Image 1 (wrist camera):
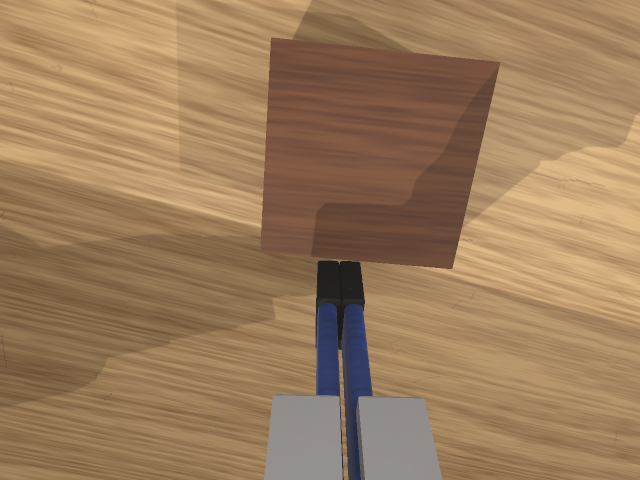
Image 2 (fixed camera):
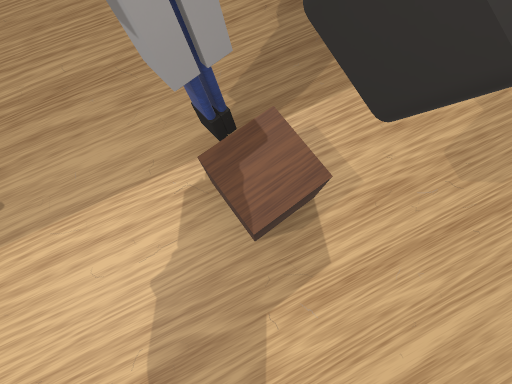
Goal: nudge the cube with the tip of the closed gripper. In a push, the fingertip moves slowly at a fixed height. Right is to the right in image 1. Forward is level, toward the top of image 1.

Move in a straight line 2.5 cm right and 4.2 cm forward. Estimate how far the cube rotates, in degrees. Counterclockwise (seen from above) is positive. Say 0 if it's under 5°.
32

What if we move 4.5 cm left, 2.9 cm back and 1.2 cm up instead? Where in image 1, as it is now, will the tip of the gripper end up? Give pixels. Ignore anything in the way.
[217, 370]

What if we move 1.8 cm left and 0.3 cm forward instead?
[288, 279]

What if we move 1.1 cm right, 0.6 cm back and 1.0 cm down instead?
[362, 287]

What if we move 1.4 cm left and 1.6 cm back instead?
[299, 322]

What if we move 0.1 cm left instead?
[335, 285]
